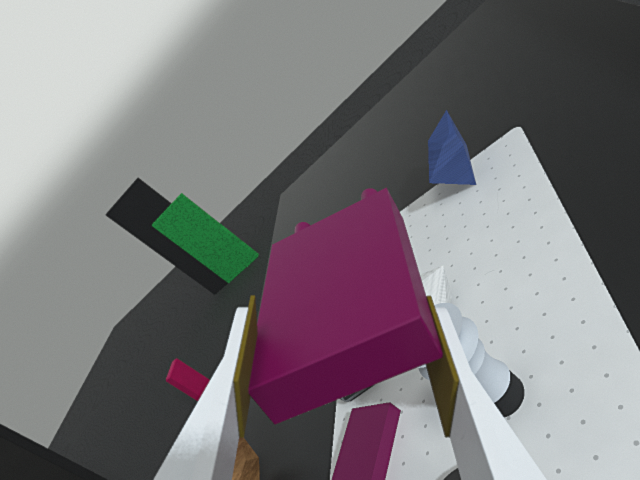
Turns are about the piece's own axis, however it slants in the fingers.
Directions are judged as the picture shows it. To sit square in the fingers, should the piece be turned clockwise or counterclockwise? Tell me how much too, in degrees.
Clockwise, 29°
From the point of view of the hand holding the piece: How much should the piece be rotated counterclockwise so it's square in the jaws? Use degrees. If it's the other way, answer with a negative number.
-29
